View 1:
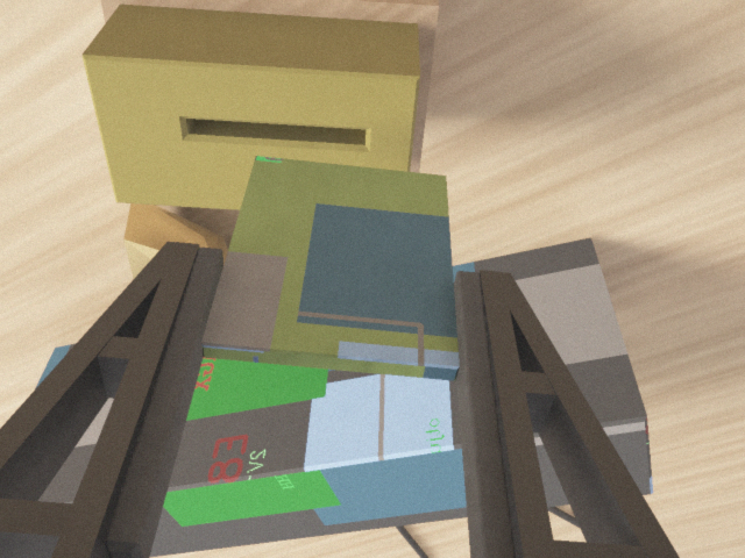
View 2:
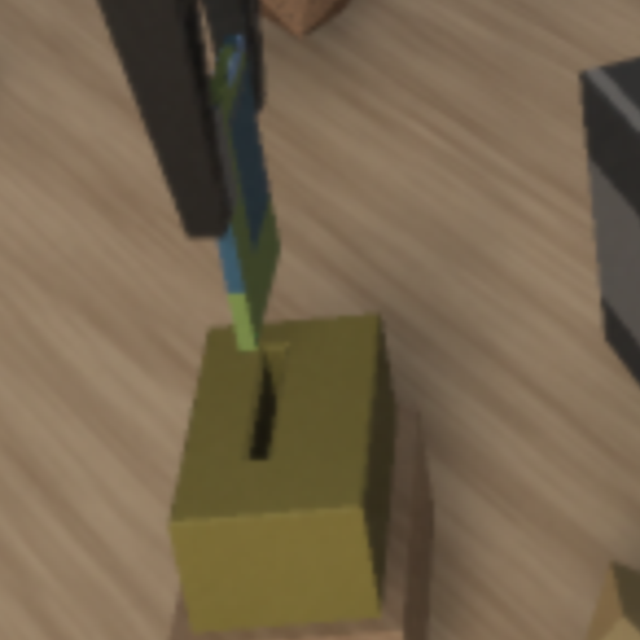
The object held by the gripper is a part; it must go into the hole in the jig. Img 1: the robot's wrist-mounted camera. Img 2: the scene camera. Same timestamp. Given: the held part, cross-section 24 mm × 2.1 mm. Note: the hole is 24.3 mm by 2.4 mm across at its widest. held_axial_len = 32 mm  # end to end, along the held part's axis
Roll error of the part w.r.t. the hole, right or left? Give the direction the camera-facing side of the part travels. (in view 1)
Right
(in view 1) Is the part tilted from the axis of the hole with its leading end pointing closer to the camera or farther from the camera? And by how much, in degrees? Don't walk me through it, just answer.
0°
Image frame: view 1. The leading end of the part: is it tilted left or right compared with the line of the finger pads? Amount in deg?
1° right
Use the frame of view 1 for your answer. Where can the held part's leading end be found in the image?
(351, 171)
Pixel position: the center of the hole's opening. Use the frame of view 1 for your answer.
(275, 134)
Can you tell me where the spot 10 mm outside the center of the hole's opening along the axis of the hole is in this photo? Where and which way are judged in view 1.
(265, 176)
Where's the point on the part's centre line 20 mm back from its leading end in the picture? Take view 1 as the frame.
(339, 277)
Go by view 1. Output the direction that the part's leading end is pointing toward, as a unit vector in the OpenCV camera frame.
[0.04, -0.67, 0.74]
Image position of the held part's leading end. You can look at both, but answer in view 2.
(261, 299)
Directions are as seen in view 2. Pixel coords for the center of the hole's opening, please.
(266, 399)
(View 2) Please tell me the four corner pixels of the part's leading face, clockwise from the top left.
(265, 250), (281, 249), (256, 352), (239, 353)
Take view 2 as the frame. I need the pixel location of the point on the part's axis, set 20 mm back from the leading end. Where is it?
(235, 164)
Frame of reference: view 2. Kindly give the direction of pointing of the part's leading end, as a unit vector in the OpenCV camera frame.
[0.06, 0.82, 0.57]
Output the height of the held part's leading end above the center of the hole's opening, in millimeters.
8.3
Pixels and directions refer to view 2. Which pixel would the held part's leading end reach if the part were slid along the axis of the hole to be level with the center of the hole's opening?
(271, 353)
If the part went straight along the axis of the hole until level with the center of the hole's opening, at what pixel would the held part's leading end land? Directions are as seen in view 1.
(354, 137)
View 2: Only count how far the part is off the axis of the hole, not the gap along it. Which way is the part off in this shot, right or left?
It's off to the right.
